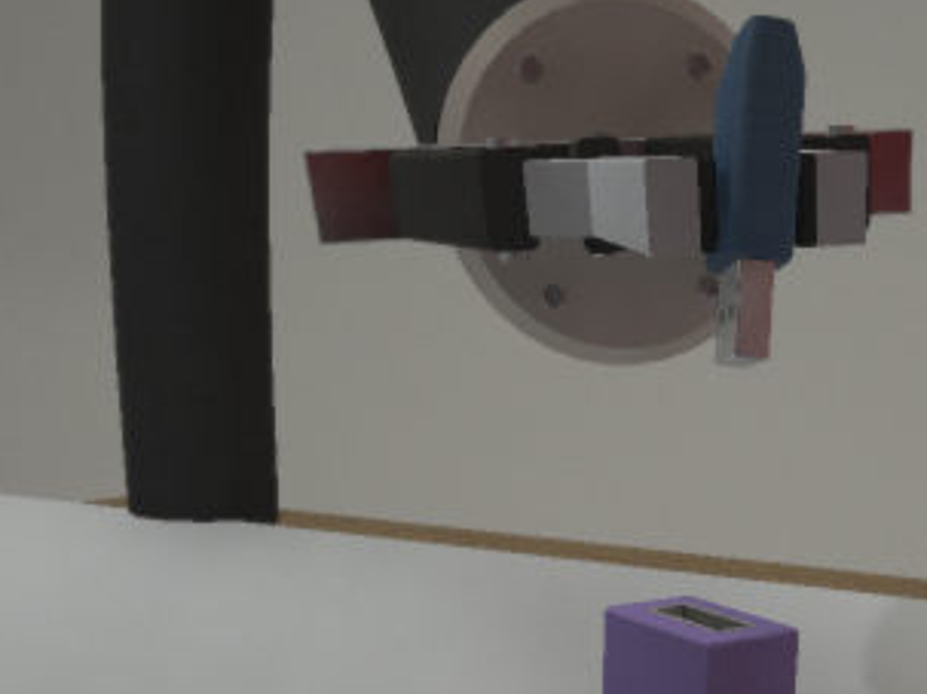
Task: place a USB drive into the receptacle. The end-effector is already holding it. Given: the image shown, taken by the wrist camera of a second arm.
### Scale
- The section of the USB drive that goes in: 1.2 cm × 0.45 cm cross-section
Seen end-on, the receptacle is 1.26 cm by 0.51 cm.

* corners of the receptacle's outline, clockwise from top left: (653, 609), (684, 605), (748, 625), (717, 630)
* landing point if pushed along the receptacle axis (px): (728, 600)
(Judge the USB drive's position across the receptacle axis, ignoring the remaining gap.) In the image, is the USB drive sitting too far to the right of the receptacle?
Yes
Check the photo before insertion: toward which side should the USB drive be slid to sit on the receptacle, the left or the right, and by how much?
The left, 4 mm
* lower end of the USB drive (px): (740, 362)
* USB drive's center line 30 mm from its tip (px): (757, 116)
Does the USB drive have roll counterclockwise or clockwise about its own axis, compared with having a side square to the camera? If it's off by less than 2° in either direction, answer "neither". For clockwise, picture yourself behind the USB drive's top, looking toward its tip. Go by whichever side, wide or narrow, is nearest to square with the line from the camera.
counterclockwise
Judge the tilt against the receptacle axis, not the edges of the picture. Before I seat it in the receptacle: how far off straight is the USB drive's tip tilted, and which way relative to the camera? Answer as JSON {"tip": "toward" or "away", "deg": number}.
{"tip": "toward", "deg": 7}
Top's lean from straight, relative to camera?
7° away from the camera.
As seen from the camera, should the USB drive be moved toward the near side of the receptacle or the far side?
near
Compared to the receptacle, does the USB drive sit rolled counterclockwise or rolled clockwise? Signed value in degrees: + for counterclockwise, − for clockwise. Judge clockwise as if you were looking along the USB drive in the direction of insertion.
-29
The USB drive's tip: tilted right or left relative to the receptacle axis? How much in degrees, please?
left, 1°
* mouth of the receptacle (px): (700, 617)
